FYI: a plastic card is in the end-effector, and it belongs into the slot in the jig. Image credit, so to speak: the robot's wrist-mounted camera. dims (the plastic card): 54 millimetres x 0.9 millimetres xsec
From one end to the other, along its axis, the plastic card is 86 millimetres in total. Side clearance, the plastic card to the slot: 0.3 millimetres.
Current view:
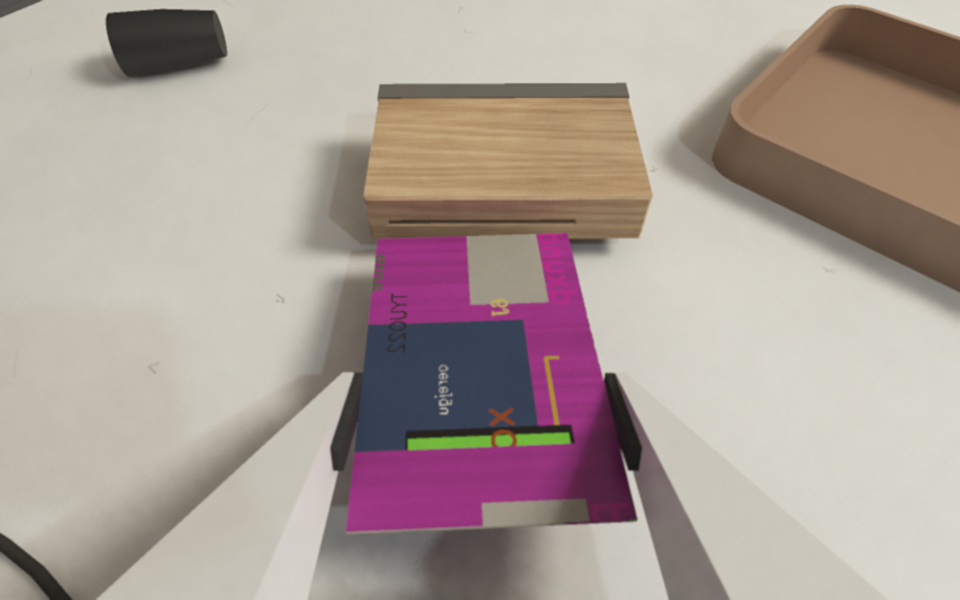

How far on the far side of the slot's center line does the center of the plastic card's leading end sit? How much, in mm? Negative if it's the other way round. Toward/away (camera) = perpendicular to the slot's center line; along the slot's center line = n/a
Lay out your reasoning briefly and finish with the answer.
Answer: Leading end at (472, 236), slot at (481, 222)
Gap along the axis ≈ 7.0 mm
Pushed straight in, it lands at (472, 219)
Its miss has a component of 3.7 px toward the camera
Scale that way ≈ 2.42 px/mm
Offset = 3.7 / 2.42 = 1.5 mm
So: -1.5

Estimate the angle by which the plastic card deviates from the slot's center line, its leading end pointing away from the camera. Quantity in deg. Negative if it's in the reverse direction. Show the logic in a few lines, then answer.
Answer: If it were straight, the plastic card would be seen about 47° from end-on
It's seen about 39° from end-on
Its back end leans 47 - 39 = 8° toward the camera, so its leading end points away from the camera
So: 8

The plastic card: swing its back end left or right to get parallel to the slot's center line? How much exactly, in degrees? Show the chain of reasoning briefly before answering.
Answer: Leading end at (472, 236)
50 mm back along its center line: (482, 374)
If it were straight, that would be at (472, 392)
The difference has a component of 9.8 px right
At about 4.33 px/mm, that's 9.8 / 4.33 = 2.3 mm
Its back end leans asin(2.3 / 50) = 3° that way, so its leading end points left
So: 3 deg left

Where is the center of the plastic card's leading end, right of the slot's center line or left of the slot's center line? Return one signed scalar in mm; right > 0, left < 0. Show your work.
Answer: Leading end at (472, 236), slot at (481, 222)
Gap along the axis ≈ 7.0 mm
Pushed straight in, it lands at (472, 219)
Its miss has a component of 8.5 px left
Scale that way ≈ 3.42 px/mm
Offset = 8.5 / 3.42 = 2.5 mm
So: -2.5

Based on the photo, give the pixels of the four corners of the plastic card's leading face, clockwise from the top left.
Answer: (382, 238), (562, 232), (562, 235), (382, 240)

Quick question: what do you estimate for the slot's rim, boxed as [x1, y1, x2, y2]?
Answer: [391, 220, 571, 224]

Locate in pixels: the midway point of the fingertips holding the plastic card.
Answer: (483, 382)

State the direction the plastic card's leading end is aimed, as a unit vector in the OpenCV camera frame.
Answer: [-0.04, -0.70, 0.71]

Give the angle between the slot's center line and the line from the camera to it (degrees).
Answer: 46

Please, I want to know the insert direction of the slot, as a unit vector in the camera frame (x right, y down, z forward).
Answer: [0.00, -0.80, 0.60]

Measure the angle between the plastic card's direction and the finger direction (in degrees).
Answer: 19

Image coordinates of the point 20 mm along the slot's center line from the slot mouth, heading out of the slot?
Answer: (482, 275)

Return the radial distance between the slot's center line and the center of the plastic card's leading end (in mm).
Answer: 2.9

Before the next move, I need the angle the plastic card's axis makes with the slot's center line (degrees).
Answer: 9
